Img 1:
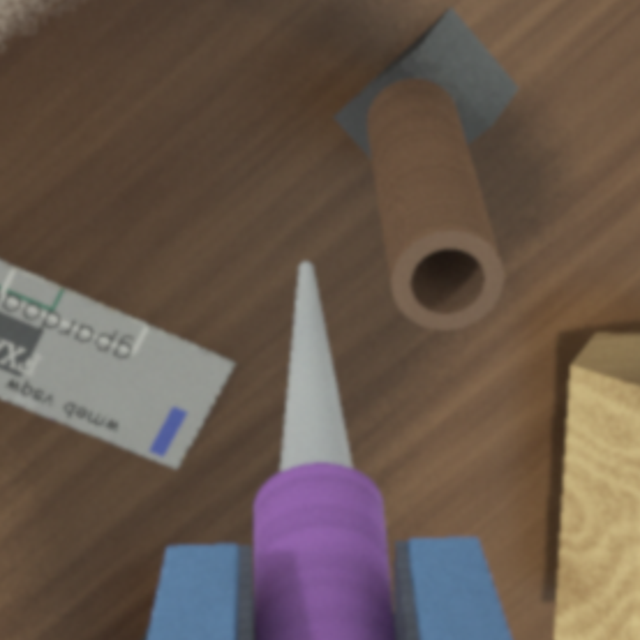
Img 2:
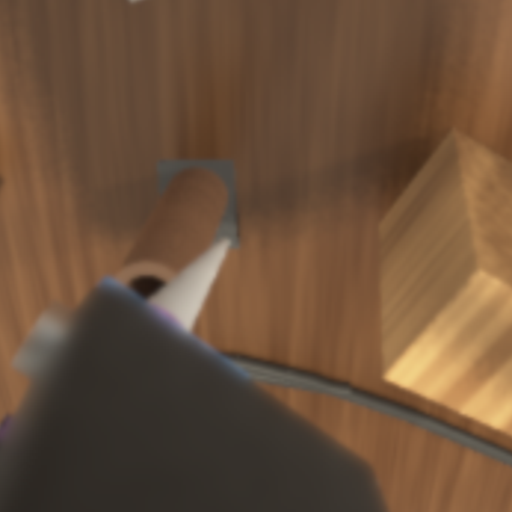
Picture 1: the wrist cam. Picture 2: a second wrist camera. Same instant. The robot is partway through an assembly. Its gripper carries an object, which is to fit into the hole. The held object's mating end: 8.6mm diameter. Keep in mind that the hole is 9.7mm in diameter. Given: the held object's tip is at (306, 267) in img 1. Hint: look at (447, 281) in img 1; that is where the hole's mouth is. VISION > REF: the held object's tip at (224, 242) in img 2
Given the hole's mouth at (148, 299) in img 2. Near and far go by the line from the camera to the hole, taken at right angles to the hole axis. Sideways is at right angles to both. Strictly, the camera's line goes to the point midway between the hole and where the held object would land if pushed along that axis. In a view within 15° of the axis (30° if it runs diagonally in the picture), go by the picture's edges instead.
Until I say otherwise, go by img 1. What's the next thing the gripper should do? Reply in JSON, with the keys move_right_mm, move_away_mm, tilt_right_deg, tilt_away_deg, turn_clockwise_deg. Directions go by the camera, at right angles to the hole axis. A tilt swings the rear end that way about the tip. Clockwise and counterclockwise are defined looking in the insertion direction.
{"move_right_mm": 17.8, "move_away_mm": 6.1, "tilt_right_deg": 1, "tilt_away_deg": -8, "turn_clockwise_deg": 0}
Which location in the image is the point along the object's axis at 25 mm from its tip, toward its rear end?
(312, 393)
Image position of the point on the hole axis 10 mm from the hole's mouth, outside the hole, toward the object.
(456, 319)
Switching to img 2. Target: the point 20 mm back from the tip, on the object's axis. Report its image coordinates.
(193, 284)
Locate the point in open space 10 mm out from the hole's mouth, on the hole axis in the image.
(136, 325)
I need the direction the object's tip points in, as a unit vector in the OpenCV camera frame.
[0.09, -0.50, 0.86]
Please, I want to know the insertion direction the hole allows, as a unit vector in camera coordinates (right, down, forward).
[-0.01, -0.57, 0.82]
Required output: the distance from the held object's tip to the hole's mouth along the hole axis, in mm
2
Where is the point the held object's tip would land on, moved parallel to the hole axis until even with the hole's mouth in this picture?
(226, 238)
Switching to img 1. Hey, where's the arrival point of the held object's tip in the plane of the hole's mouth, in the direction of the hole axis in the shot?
(305, 260)
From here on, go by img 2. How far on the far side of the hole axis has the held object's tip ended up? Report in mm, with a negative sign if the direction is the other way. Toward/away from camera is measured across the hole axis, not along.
-17
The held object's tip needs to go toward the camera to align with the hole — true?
no
